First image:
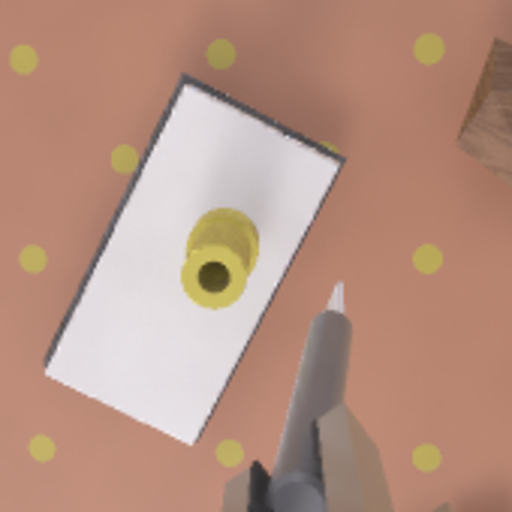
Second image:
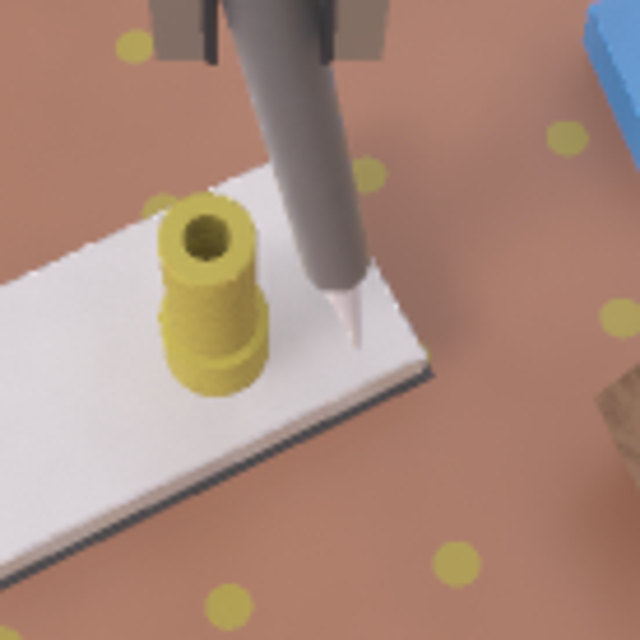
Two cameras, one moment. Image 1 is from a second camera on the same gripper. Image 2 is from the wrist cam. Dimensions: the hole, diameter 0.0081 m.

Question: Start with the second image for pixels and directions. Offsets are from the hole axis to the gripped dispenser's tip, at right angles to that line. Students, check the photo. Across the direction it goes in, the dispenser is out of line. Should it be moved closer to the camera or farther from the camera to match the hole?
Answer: Farther
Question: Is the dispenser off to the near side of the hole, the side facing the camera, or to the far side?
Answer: near
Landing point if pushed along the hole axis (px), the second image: x=358, y=350
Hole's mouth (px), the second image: x=206, y=237
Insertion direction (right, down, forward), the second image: [0.00, 0.33, 0.94]
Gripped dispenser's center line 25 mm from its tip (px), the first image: x=334, y=314
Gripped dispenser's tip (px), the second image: x=358, y=347
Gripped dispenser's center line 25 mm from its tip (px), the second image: x=344, y=291
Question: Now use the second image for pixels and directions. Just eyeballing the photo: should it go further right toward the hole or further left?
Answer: It should go further left.
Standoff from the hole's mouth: 1.2 mm
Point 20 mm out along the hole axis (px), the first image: x=208, y=294
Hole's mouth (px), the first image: x=213, y=277
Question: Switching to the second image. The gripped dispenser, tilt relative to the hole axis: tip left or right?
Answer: Right
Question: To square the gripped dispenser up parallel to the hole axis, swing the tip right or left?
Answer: Left
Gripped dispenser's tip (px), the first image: x=340, y=283
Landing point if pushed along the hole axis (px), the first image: x=339, y=282
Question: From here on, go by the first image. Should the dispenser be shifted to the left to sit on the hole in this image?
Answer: Yes
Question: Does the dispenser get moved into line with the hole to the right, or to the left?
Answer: left
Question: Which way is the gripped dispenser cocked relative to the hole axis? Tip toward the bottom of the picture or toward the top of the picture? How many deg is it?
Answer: 5° up
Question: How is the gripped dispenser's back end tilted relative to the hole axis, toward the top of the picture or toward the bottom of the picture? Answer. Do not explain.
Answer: Down
